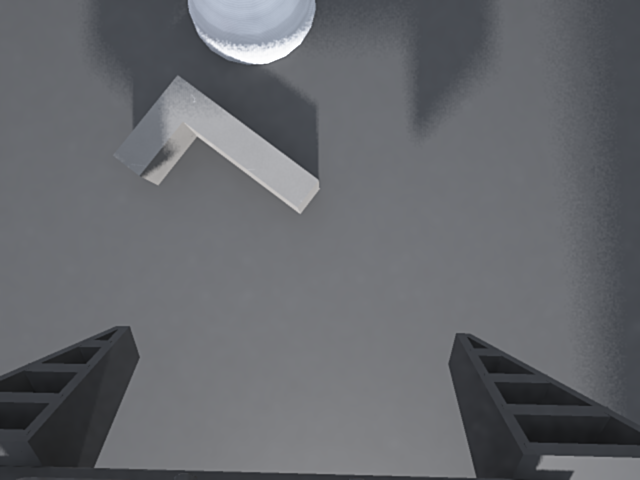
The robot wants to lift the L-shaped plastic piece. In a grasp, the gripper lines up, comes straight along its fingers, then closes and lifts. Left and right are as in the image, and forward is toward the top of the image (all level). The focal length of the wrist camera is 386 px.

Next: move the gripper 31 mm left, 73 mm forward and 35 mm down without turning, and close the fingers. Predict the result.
It's held firmly, and lifts cleanly.

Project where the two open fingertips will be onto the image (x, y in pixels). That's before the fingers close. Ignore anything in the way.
(110, 152) and (348, 156)
